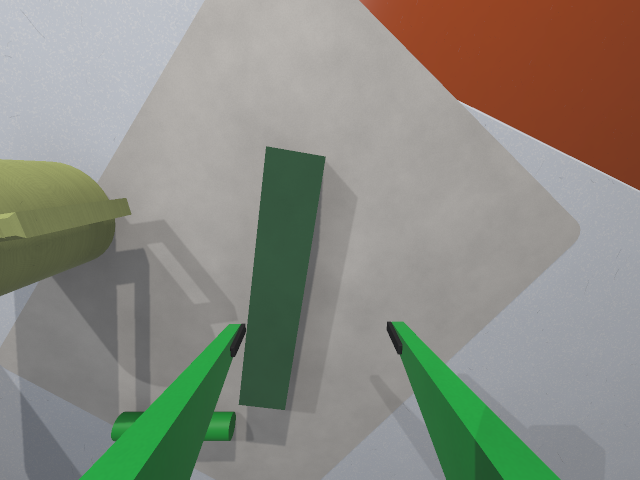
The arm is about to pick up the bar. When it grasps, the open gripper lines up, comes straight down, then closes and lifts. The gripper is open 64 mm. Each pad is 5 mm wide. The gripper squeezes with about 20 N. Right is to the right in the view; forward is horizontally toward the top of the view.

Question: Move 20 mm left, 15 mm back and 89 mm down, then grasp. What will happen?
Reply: It's held firmly, and lifts cleanly.

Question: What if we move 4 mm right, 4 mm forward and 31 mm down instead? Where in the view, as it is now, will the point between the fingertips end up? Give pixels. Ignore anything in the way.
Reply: (322, 288)

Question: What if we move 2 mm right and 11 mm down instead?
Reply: (320, 313)

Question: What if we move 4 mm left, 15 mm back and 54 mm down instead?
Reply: (309, 299)

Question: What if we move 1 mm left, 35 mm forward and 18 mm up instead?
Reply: (314, 267)
